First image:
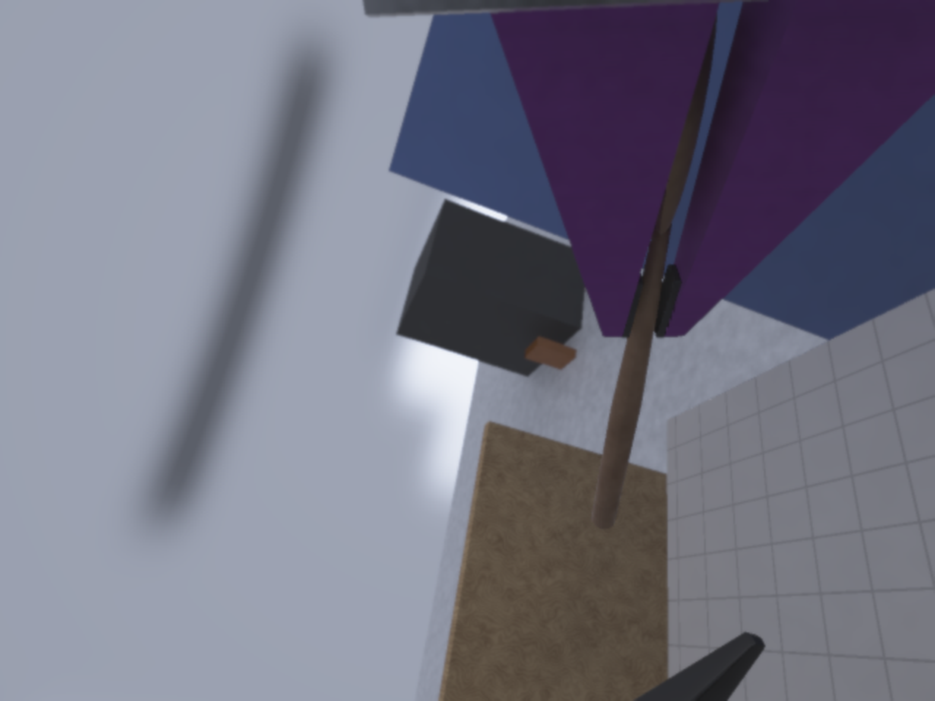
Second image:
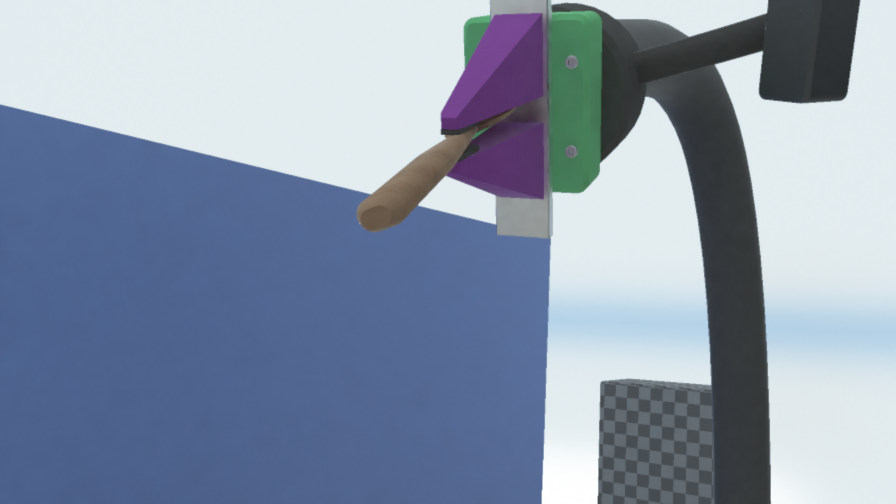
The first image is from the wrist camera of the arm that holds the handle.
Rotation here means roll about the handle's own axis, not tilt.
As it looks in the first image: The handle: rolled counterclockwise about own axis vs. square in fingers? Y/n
No
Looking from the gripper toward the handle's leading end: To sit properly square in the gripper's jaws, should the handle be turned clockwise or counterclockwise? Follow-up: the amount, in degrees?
Counterclockwise, 20.7 degrees
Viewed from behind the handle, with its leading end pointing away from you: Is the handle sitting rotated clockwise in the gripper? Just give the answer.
Yes
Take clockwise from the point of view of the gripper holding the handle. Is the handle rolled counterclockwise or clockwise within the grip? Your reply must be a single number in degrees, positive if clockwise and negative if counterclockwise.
20.7
